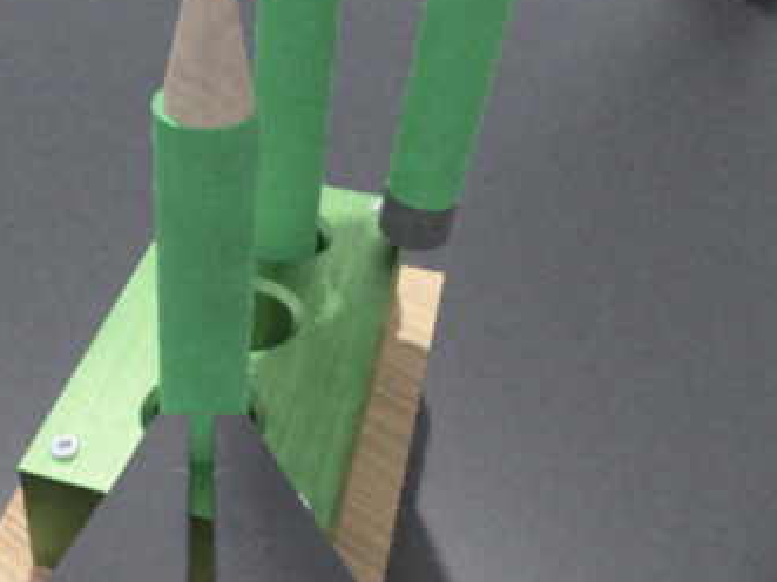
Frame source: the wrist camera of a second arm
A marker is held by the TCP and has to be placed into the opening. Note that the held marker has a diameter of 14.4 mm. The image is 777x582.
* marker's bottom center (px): (412, 232)
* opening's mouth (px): (247, 312)
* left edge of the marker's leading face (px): (381, 227)
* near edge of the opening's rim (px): (240, 344)
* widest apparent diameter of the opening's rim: 95 px
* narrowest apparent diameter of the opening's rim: 62 px
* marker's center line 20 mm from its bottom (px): (433, 147)
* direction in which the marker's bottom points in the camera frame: [-0.07, 0.80, 0.60]
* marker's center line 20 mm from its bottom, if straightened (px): (426, 147)
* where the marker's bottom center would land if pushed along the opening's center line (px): (411, 241)
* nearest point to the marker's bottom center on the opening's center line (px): (247, 303)
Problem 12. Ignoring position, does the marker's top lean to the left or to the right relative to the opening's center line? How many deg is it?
right, 4°
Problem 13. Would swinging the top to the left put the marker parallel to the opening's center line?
yes
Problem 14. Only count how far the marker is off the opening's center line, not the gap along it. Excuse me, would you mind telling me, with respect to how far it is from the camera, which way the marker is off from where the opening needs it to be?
Too far from the camera
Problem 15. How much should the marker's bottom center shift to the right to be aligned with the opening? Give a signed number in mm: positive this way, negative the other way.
-29.7
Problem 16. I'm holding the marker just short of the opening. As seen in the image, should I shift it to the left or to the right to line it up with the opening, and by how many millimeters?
To the left, 29.7 mm
